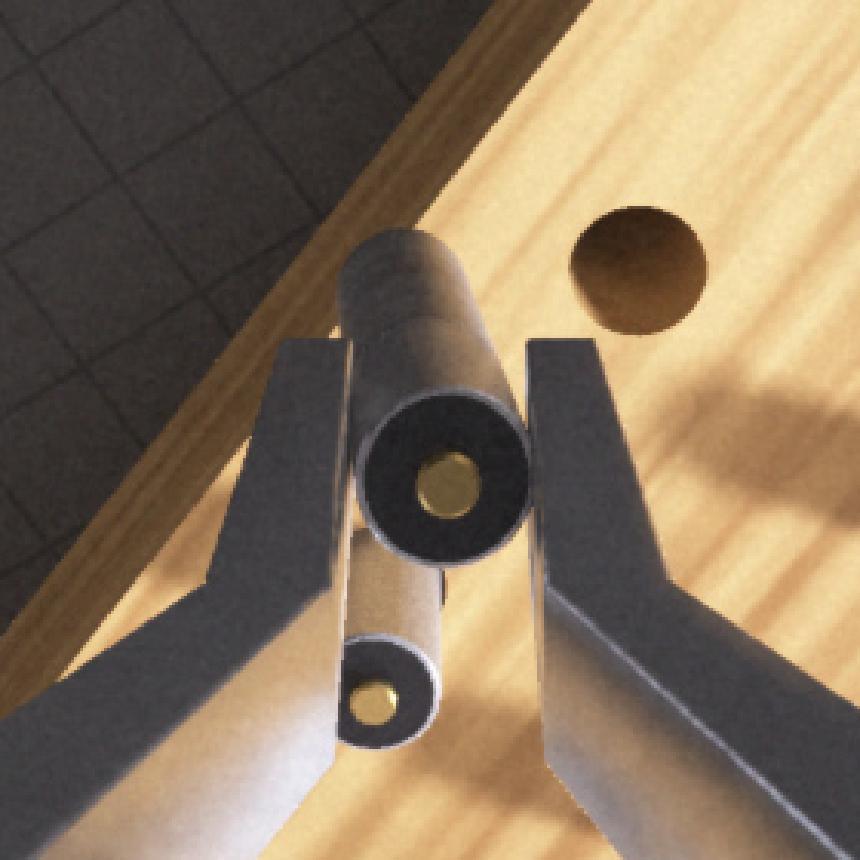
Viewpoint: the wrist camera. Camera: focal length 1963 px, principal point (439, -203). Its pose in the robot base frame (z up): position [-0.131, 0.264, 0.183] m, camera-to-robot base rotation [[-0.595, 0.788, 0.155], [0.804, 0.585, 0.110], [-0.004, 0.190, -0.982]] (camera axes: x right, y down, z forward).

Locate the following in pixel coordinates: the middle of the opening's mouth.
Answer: (638, 270)
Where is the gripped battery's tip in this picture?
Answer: (401, 293)
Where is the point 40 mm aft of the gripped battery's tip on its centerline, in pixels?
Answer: (441, 456)
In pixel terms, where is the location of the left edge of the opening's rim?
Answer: (568, 276)
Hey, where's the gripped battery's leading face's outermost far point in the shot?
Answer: (408, 356)
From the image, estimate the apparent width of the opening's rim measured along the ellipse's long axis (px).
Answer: 139 px
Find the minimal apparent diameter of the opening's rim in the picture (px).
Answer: 129 px
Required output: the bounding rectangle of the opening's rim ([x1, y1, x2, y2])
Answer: [568, 205, 707, 335]
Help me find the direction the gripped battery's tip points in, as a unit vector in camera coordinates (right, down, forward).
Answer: [-0.08, 0.01, 1.00]
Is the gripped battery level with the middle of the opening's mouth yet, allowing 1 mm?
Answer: no
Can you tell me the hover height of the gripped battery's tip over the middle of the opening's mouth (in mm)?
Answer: 7.0 mm
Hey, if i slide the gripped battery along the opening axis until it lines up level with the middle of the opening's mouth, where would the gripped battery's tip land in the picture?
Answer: (403, 256)
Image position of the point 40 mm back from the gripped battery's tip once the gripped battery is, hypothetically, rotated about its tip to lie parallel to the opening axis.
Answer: (386, 589)
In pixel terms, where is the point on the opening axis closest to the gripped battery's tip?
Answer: (646, 308)
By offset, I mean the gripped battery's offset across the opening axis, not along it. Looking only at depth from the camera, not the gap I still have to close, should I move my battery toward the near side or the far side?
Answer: Toward the far side.
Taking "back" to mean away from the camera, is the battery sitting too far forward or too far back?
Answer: too far forward
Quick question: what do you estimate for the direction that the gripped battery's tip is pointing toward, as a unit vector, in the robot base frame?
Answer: [0.21, 0.05, -0.98]
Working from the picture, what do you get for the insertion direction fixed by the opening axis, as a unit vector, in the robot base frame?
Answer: [0.00, 0.00, -1.00]
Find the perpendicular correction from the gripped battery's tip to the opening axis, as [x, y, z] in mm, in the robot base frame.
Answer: [-10.5, 16.3, 0.0]
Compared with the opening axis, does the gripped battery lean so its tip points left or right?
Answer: left
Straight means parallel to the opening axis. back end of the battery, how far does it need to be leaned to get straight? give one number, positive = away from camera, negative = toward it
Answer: +11°
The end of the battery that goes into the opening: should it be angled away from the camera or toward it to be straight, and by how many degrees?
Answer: Toward the camera, 11°
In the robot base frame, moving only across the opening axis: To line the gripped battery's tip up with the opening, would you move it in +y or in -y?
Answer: +y
